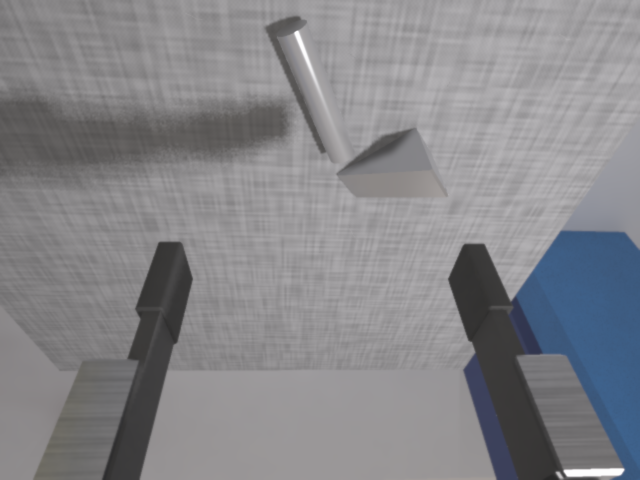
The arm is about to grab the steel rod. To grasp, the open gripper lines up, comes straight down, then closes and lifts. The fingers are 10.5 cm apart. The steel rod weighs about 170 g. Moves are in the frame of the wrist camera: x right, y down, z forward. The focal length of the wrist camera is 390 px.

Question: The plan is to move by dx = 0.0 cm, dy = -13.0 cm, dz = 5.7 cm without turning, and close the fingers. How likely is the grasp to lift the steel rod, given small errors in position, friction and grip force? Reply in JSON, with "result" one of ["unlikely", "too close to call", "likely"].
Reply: {"result": "too close to call"}
